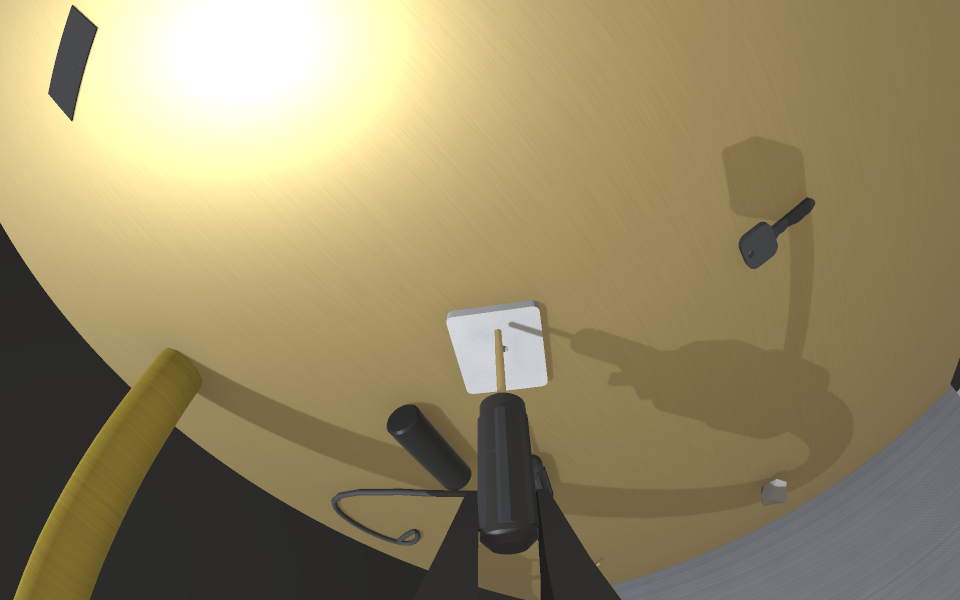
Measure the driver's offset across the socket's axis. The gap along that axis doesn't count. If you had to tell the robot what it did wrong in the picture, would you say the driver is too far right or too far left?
I'd say it's too far left.

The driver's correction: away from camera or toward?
Away from the camera.

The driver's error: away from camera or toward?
Toward the camera.

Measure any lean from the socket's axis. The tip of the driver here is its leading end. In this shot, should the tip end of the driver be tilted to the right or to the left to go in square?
It should be tilted to the right.
